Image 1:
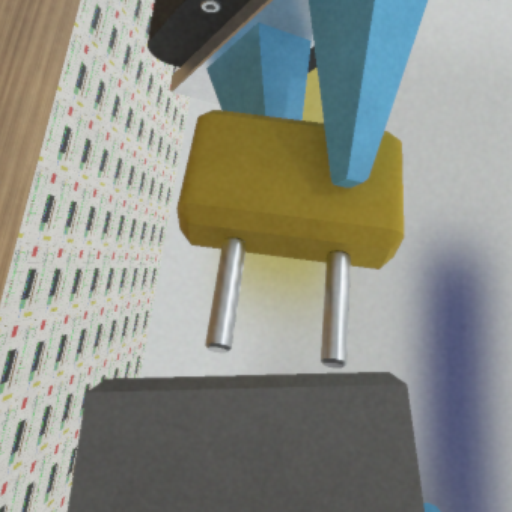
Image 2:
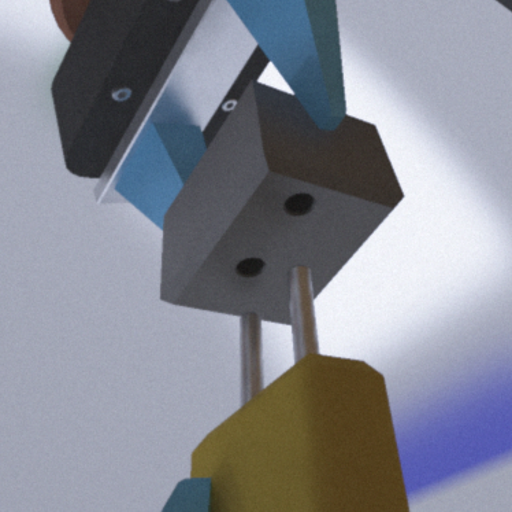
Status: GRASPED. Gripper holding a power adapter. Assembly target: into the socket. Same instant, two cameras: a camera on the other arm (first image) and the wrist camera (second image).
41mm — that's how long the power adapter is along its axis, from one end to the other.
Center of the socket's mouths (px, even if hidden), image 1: [216, 389]
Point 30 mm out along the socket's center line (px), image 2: [300, 410]
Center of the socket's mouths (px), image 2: [274, 237]

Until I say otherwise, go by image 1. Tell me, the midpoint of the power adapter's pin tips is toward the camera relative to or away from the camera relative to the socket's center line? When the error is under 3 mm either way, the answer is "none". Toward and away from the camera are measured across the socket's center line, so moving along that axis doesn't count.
Away

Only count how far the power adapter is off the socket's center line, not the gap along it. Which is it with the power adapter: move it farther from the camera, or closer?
Move it closer to the camera, 4.2 mm.
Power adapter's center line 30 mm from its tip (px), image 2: [285, 492]
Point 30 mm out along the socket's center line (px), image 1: [223, 199]
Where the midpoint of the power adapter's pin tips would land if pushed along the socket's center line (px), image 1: [276, 393]

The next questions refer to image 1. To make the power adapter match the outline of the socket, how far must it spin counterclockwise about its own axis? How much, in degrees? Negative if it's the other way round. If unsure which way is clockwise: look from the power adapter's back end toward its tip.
-1
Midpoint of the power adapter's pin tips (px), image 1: [275, 357]

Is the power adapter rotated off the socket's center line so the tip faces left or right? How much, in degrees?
Left, 8°

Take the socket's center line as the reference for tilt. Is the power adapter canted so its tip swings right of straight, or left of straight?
Left
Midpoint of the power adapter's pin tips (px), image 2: [273, 293]
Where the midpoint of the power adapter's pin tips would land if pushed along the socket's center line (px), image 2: [270, 270]

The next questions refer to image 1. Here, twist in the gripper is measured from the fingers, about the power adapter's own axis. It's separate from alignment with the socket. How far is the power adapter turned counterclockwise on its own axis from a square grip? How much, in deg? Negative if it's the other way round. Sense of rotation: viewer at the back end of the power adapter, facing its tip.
-29

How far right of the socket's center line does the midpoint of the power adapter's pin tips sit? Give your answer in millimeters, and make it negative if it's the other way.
9.1

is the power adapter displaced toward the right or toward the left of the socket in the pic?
toward the right
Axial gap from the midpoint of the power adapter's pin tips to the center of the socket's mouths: 5.0 mm
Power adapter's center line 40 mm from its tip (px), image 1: [297, 139]

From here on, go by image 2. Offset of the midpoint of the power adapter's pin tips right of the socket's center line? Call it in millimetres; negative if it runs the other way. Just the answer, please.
-1.7

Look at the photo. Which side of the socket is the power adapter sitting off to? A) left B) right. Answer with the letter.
A

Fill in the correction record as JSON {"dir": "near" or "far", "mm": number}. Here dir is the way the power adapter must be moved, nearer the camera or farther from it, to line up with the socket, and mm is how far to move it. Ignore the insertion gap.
{"dir": "near", "mm": 9.9}

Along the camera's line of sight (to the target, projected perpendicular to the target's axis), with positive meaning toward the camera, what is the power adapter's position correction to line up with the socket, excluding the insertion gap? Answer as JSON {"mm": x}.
{"mm": 9.9}
